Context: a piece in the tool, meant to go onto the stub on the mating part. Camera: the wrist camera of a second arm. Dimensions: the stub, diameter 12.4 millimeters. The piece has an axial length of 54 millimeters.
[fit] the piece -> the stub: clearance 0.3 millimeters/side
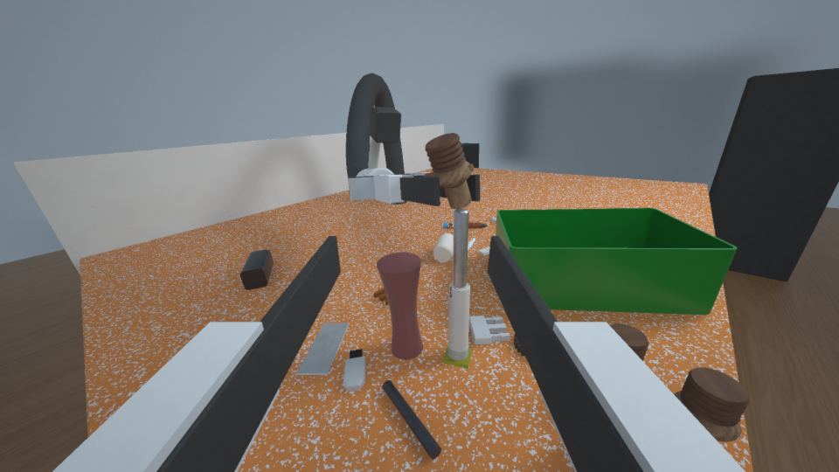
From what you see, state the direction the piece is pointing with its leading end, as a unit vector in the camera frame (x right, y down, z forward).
[0.34, 0.76, 0.55]
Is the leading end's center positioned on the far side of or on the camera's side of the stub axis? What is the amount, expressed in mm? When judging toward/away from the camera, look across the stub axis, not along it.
Can't tell exactly from this view: probably between 3.0 mm to the camera's side and 15.0 mm to the far side. I'd look again from closer, or from another side.
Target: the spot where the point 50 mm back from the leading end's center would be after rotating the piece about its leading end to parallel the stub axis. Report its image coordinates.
(462, 139)
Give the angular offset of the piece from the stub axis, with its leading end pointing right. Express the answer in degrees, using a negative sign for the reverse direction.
16
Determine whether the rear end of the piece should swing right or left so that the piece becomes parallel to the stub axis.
Right
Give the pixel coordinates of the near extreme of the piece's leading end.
(461, 208)
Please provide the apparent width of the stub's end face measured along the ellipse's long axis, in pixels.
12 px
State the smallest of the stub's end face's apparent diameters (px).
2 px
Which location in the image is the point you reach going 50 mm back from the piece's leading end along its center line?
(443, 146)
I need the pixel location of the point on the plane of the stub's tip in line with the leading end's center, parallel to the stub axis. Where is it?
(460, 208)
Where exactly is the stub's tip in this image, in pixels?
(461, 210)
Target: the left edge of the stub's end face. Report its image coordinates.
(455, 210)
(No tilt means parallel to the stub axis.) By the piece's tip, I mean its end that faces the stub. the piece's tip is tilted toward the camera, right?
no
